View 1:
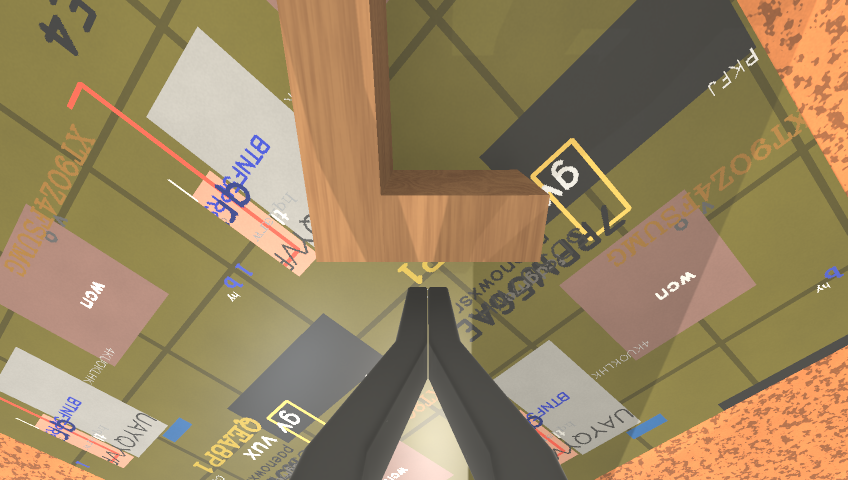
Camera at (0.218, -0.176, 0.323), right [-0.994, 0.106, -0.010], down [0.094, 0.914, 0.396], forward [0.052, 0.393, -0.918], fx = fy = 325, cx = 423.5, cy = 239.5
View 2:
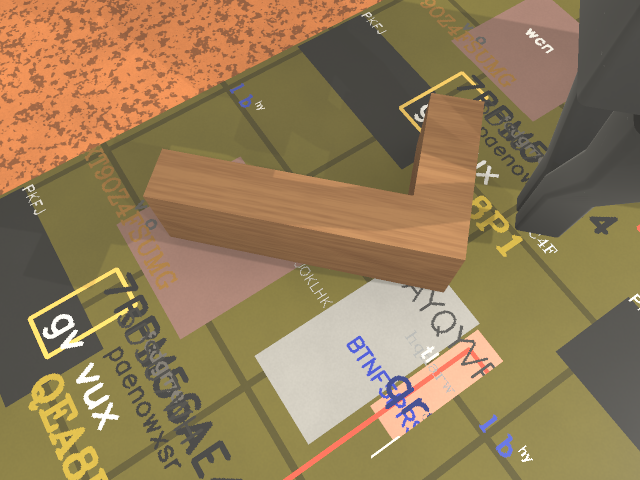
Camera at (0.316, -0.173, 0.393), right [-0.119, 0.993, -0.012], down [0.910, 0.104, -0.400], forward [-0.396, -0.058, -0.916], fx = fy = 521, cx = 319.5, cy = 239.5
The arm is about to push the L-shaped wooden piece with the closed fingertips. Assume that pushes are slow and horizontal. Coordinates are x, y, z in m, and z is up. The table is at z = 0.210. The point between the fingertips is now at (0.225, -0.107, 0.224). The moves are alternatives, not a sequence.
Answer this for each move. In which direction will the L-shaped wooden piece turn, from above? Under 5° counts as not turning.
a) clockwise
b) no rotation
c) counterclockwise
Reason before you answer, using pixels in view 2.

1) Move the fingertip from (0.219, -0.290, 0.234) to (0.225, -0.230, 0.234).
Center of mass: (347, 207)
Path: (39, 139) to (196, 169)
The line of the push goes through the center of mass.
That leaves almost no lever to turn it.
Answer: b

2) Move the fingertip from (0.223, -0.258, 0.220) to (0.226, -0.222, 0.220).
Center of mass: (347, 207)
Path: (136, 176) to (226, 193)
The line of the push goes through the center of mass.
That leaves almost no lever to turn it.
Answer: b

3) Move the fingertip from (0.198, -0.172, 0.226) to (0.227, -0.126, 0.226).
Center of mass: (347, 207)
Path: (366, 132) to (488, 213)
Looking along the push, its line passes 0.030 m left of the center of mass.
Pushing on the left turns it clockwise.
Answer: a

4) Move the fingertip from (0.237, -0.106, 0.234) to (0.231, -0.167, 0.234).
Center of mass: (347, 207)
Path: (556, 236) to (372, 201)
The line of the push goes through the center of mass.
That leaves almost no lever to turn it.
Answer: b

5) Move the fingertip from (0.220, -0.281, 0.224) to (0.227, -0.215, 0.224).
Center of mass: (347, 207)
Path: (74, 159) to (241, 191)
The line of the push goes through the center of mass.
That leaves almost no lever to turn it.
Answer: b
